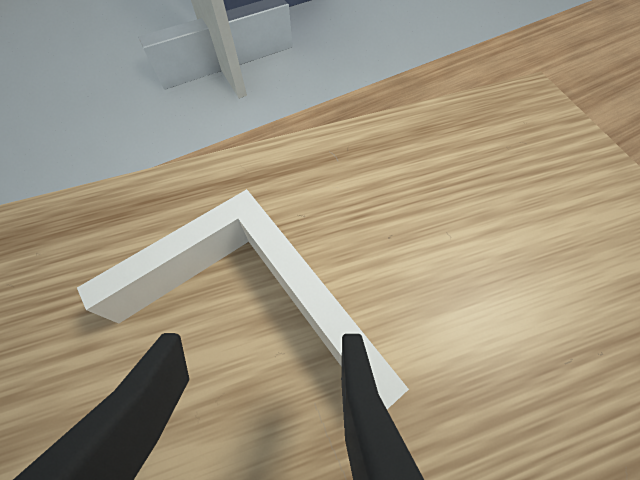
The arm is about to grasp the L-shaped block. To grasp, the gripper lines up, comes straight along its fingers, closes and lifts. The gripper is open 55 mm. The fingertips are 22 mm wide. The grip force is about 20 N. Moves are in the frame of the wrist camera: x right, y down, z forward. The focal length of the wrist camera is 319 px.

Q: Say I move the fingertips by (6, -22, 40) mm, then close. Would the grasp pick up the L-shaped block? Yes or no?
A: No

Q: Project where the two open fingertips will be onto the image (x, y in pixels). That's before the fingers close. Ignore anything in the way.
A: (233, 282) and (348, 282)

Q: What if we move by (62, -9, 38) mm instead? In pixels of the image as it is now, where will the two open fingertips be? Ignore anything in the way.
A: (351, 310) and (469, 310)

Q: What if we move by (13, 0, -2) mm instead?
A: (221, 360) and (381, 361)
